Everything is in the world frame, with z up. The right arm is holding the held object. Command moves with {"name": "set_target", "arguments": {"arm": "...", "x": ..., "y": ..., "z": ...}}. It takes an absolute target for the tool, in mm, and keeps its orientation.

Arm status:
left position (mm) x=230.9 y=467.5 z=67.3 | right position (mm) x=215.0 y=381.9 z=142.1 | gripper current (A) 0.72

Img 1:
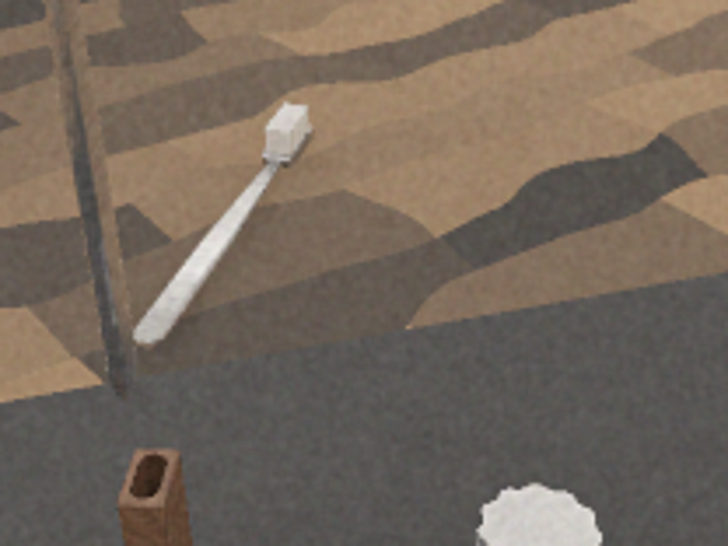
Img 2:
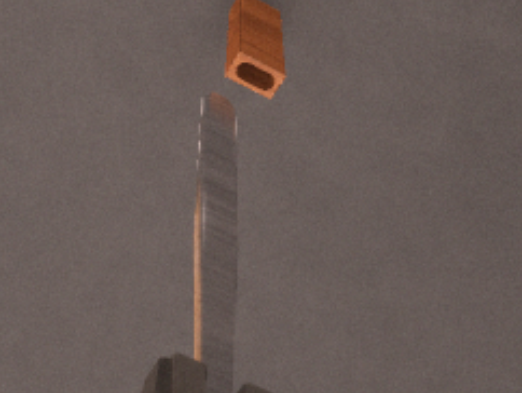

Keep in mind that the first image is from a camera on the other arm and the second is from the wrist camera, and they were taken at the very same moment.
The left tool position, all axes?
x=230.9 y=467.5 z=67.3
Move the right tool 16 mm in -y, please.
{"name": "set_target", "arguments": {"arm": "right", "x": 215.0, "y": 365.9, "z": 142.1}}
